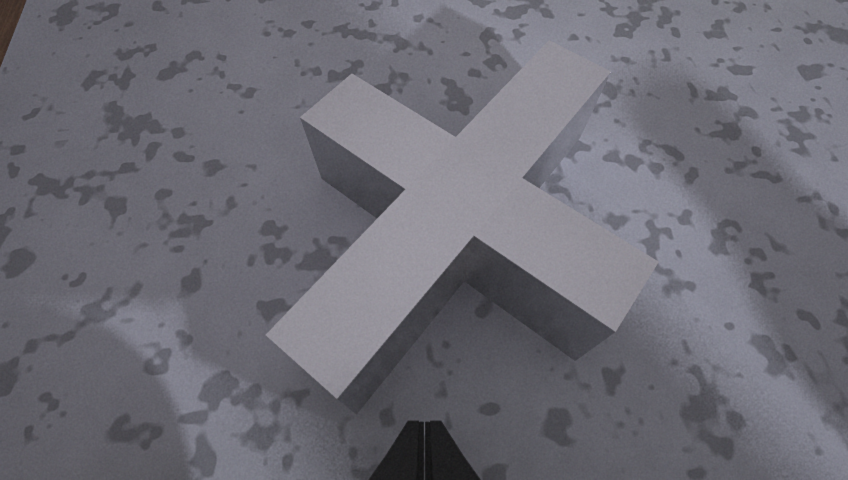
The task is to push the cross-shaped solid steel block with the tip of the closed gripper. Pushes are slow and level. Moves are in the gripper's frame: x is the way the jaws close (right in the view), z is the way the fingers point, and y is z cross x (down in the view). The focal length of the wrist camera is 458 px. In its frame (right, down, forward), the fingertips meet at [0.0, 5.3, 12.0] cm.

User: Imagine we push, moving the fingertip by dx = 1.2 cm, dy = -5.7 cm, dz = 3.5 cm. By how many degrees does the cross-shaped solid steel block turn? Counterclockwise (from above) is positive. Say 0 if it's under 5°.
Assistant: 0
